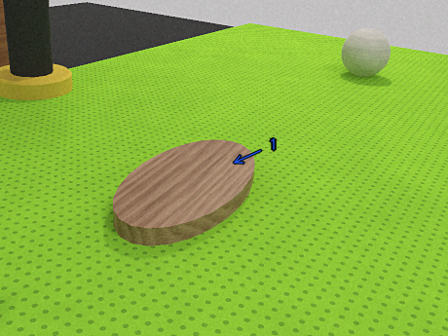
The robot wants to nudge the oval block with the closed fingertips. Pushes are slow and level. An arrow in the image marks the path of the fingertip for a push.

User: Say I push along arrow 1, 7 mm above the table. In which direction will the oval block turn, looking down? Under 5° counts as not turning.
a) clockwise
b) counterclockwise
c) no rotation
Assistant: c
